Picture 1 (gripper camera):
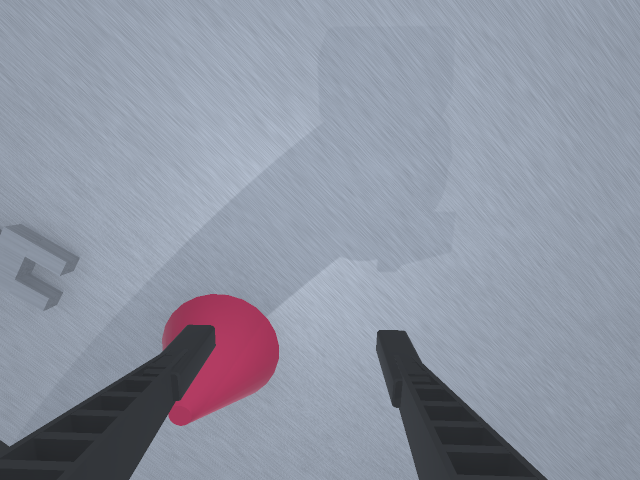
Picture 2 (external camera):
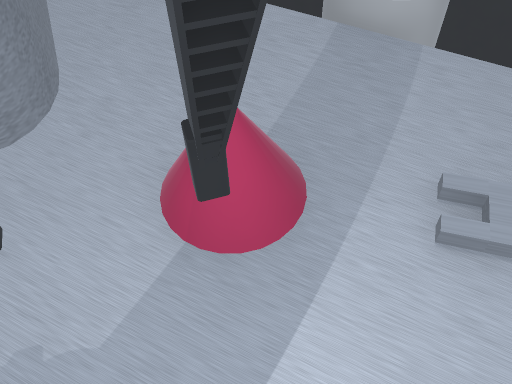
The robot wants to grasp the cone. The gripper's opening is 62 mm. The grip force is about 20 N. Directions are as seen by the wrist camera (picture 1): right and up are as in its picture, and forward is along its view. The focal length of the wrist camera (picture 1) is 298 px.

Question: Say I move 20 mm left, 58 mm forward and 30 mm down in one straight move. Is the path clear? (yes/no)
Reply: no
